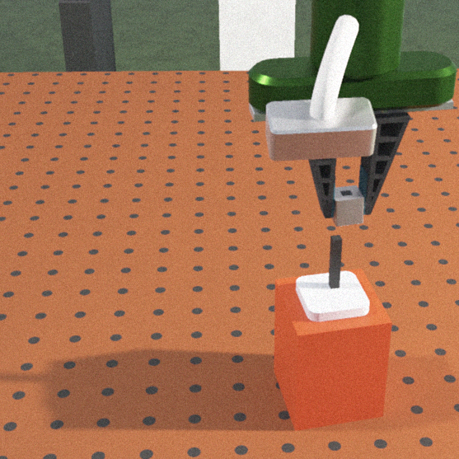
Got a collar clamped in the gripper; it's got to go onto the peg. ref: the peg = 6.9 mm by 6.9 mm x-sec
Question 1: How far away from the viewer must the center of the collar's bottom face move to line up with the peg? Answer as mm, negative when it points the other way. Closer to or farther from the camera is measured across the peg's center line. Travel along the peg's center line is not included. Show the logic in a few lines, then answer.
Lower end at (346, 218), peg at (336, 237)
Gap along the axis ≈ 15.7 mm
Pushed straight on, it lands at (344, 237)
Its miss has a component of 0.9 px away from the viewer
Scale that way ≈ 0.73 px/mm
Offset = 0.9 / 0.73 = 1.2 mm
=> -1.2
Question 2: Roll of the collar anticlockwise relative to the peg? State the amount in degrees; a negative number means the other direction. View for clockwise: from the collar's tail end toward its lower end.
-2
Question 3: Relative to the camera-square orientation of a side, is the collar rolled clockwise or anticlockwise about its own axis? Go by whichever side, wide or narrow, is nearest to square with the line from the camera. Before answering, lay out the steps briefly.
Across its lower end, its midline runs from (332, 220) to (359, 216)
Square to the camera, that would run from (331, 218) to (360, 218)
So it's rolled about 15° anticlockwise
=> anticlockwise
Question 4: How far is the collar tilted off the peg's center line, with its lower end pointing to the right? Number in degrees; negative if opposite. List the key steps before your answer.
Lower end at (346, 218)
20 mm back along its center line: (346, 193)
If it were straight, that would be at (347, 193)
The difference has a component of 1.2 px to the left
At about 1.44 px/mm, that's 1.2 / 1.44 = 0.8 mm
Its tail end leans asin(0.8 / 20) = 2° that way, so its lower end points to the right
=> 2
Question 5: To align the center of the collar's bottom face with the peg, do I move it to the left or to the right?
left
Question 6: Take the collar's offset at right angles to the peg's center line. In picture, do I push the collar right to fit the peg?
No
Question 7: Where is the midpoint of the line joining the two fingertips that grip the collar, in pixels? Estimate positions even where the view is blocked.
(345, 211)
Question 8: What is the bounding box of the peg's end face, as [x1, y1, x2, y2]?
[330, 234, 342, 240]
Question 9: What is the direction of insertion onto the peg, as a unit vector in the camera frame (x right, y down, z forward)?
[-0.02, 0.87, 0.50]
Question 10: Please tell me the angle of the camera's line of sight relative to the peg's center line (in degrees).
58 degrees
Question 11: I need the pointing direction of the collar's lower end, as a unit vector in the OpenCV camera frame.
[0.02, 0.88, 0.48]
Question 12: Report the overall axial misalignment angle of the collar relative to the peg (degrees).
3 degrees
